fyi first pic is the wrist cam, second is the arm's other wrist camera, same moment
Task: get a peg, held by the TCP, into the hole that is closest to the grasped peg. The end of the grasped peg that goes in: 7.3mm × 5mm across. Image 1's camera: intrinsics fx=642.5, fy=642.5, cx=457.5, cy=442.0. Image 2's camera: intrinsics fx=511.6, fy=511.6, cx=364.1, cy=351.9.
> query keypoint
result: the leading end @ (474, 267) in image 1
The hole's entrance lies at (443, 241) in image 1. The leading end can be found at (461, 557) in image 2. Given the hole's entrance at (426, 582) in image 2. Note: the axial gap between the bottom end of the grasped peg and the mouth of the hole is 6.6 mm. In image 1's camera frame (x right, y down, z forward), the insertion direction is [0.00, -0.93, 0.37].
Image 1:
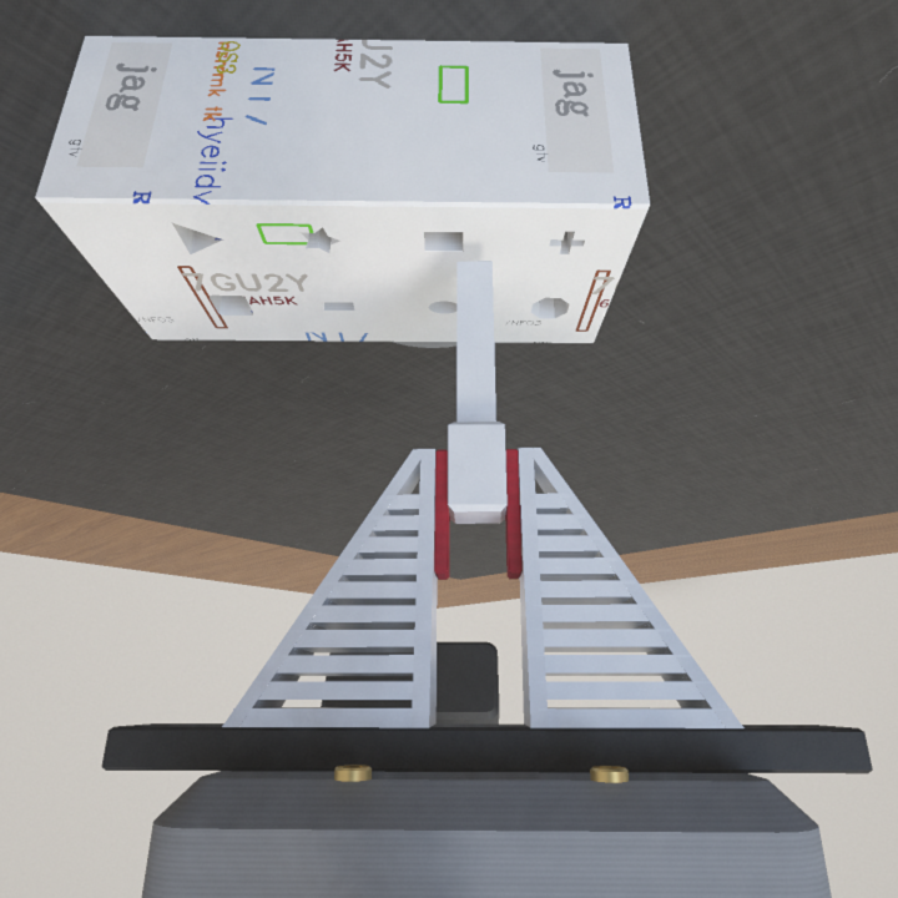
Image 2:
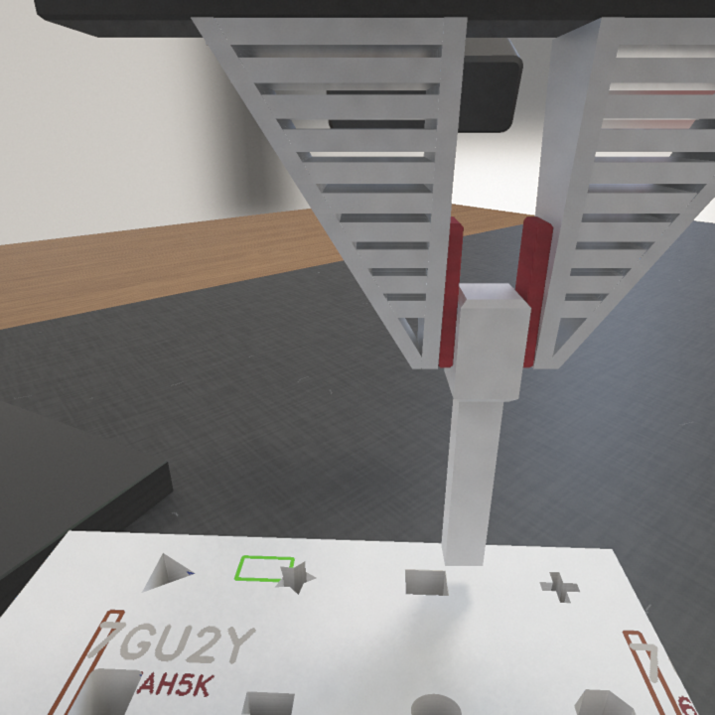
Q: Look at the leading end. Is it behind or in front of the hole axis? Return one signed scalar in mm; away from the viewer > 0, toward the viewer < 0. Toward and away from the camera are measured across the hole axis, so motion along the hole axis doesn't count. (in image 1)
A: -0.1
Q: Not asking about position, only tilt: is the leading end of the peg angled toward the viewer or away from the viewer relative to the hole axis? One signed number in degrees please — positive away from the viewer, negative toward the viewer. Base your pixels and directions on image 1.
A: 0
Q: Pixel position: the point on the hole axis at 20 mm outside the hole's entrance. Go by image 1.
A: (442, 322)
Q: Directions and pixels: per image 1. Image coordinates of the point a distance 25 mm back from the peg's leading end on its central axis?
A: (476, 372)
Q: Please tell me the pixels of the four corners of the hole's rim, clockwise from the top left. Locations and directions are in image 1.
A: (424, 232), (463, 232), (462, 251), (424, 250)
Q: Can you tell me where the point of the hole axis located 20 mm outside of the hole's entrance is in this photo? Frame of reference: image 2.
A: (431, 503)
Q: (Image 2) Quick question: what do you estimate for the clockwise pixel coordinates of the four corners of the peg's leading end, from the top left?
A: (443, 549), (475, 549), (479, 565), (446, 565)
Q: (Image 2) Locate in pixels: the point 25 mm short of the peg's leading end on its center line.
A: (472, 451)
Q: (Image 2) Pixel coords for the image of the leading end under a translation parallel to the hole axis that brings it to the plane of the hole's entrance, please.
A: (458, 582)
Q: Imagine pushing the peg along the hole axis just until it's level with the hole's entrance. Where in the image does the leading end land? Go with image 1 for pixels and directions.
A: (474, 241)
